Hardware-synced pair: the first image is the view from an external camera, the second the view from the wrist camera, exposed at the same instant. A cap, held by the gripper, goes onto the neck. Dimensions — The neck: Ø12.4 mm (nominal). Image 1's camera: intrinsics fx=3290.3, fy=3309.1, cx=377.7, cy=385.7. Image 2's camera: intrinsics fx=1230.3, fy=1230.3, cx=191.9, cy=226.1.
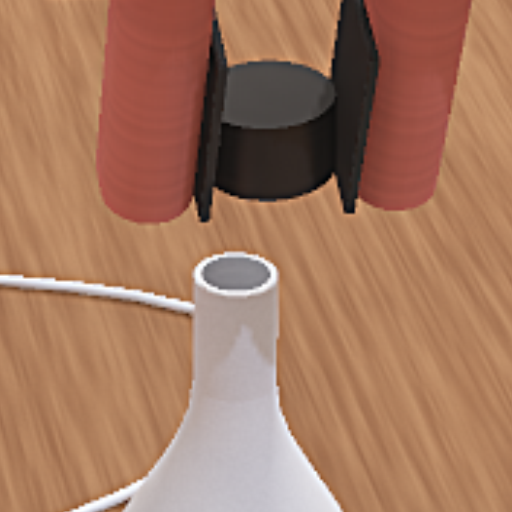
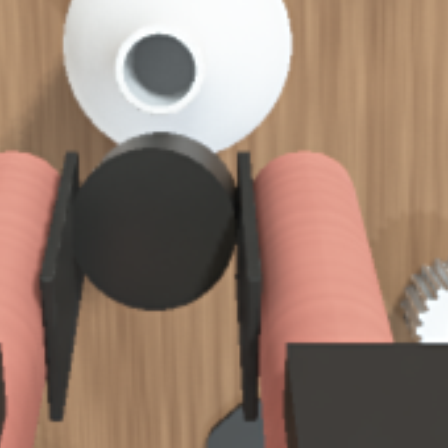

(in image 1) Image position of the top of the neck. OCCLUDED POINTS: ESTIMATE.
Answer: [235, 273]

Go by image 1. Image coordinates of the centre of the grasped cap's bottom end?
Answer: [268, 167]

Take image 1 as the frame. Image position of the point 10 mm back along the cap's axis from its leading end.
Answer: [267, 103]

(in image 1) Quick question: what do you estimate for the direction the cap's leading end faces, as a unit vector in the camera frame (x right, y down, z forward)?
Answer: [0.00, 0.82, 0.57]

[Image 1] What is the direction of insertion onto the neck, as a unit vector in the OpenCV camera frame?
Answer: [-0.03, 0.84, 0.53]

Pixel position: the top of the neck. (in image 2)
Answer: [159, 70]

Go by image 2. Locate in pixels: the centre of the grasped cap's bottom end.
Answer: [162, 208]

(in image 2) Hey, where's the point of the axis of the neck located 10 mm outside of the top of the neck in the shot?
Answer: [155, 76]

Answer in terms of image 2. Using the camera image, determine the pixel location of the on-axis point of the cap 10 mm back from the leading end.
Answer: [153, 227]

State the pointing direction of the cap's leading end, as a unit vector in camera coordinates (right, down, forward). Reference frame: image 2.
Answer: [0.07, -0.23, 0.97]

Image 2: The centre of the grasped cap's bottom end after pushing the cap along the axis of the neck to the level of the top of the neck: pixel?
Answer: [172, 174]

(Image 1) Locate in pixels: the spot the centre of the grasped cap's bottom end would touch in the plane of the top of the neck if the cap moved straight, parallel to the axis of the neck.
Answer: [266, 324]

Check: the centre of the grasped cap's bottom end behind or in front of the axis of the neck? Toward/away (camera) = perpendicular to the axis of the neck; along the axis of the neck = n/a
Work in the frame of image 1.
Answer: in front

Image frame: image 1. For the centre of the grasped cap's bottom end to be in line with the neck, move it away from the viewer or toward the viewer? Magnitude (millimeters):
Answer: away, 13.9 mm

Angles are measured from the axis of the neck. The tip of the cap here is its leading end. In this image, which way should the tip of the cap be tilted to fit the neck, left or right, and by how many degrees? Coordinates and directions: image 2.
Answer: Left, 3 degrees

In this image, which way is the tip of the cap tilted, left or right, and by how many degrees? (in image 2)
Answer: Right, 3 degrees

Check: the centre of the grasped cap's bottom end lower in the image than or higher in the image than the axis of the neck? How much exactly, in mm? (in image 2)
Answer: lower, 14.5 mm
